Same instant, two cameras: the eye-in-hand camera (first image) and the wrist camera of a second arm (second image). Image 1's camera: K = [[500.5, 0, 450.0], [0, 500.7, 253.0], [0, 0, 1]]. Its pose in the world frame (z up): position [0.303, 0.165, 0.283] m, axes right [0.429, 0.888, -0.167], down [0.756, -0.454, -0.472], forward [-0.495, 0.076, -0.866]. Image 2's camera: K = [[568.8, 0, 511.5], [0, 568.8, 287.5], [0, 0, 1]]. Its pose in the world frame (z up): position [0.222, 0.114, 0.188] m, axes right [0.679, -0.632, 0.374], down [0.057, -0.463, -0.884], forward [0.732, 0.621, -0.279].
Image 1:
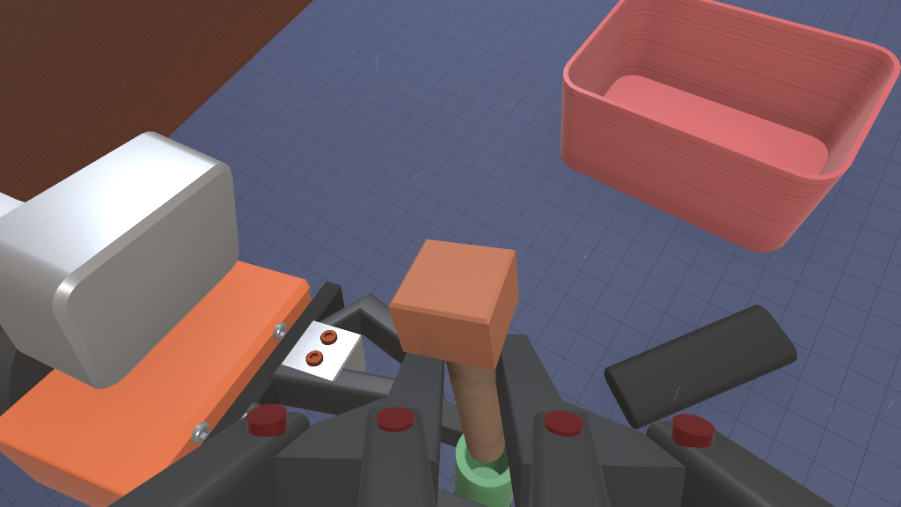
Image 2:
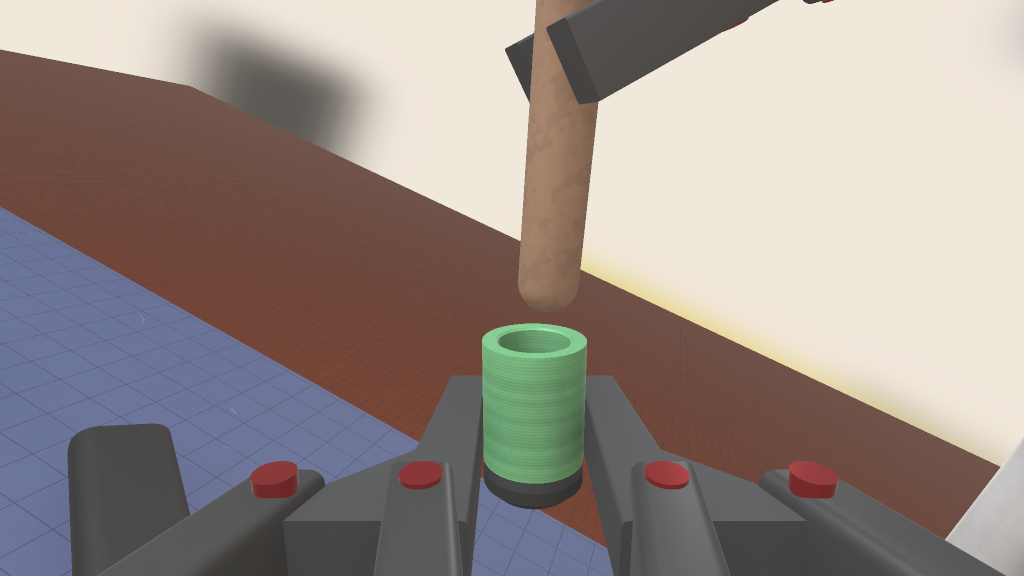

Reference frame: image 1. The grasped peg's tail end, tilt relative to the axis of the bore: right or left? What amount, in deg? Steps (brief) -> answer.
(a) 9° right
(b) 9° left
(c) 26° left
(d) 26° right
Tip at (487, 451)
50 mm back along its center line: (458, 300)
If it were straight, that would be at (506, 297)
The difference has a component of 46.8 px left
At about 6.34 px/mm, that's 46.8 / 6.34 = 7.4 mm
Its tail end leans asin(7.4 / 50) = 9° that way, so its tip points right
So: b

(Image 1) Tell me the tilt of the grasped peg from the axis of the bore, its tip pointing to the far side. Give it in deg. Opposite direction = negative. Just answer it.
2

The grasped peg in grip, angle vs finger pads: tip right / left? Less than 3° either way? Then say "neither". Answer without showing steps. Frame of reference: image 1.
Right

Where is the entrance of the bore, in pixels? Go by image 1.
(488, 454)

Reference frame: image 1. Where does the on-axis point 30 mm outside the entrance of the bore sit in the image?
(497, 379)

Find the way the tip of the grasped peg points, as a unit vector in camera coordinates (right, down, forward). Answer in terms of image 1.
[0.14, 0.74, 0.66]

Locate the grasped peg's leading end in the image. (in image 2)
(545, 309)

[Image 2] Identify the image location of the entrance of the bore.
(534, 339)

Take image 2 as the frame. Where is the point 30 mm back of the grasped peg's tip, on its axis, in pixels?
(565, 88)

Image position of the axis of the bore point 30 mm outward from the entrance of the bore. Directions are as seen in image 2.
(536, 124)

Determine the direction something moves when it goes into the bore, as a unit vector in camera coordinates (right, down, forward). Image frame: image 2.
[0.00, 0.97, 0.24]

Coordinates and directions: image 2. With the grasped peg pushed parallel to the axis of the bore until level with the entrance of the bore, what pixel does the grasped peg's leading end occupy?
(545, 339)

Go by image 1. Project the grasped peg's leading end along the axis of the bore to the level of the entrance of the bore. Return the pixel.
(486, 460)
